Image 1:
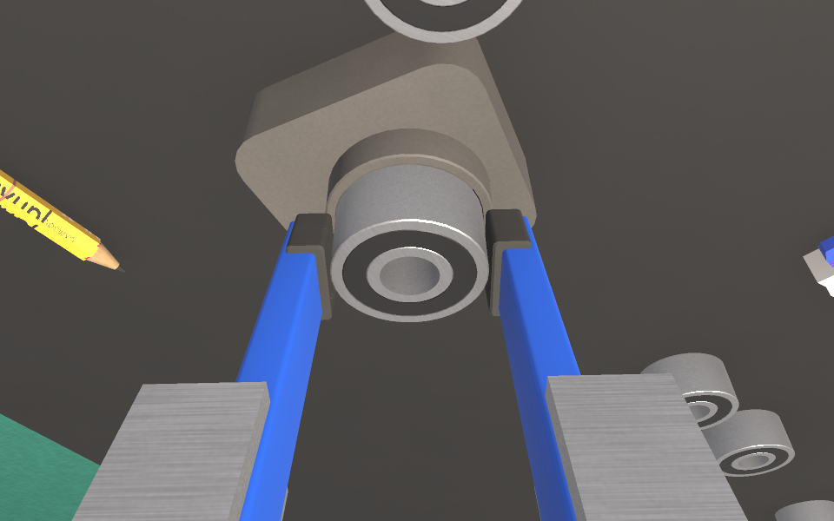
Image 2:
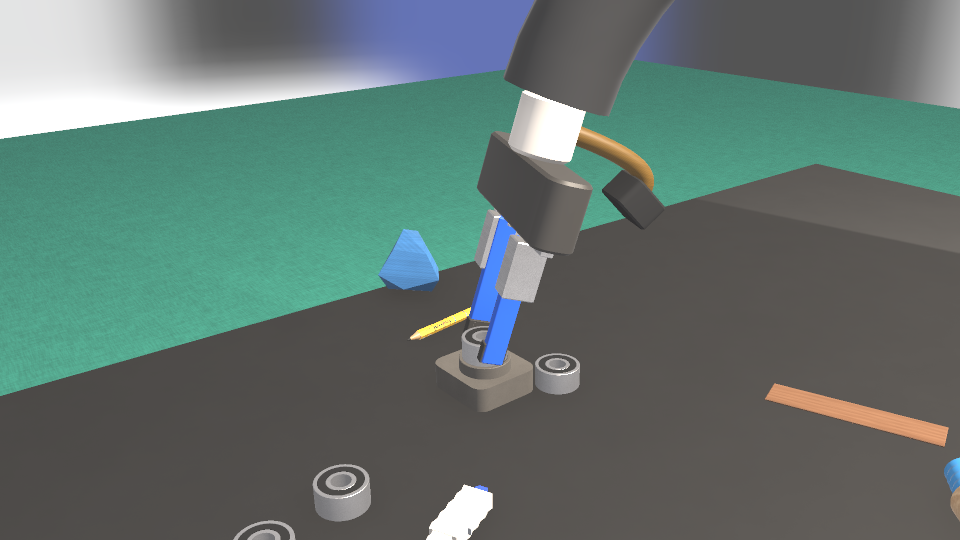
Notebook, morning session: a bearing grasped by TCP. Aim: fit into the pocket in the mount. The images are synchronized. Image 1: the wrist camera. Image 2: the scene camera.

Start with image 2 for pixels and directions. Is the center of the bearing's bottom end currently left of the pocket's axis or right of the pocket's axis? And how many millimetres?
0.0 mm

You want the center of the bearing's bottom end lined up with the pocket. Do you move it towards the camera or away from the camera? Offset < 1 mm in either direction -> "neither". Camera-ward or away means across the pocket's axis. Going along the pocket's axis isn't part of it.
neither

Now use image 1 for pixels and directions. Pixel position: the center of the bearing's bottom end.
(409, 221)

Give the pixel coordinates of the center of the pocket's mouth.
(409, 221)

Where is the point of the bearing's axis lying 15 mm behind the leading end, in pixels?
(409, 270)

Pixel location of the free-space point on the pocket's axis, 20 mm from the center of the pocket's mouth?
(409, 287)

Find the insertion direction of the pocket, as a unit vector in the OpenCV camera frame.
[-0.01, -0.75, 0.66]

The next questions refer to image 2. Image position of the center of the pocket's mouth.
(484, 356)

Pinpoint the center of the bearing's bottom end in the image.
(484, 355)

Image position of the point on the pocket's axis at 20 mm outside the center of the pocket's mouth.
(484, 332)

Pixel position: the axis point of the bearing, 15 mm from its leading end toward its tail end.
(484, 338)

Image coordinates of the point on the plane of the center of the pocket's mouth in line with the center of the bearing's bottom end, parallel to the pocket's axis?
(484, 356)

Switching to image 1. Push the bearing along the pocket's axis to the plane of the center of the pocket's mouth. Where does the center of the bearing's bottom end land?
(409, 221)

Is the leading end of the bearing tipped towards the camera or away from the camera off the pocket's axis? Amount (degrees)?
Away, 0.1°
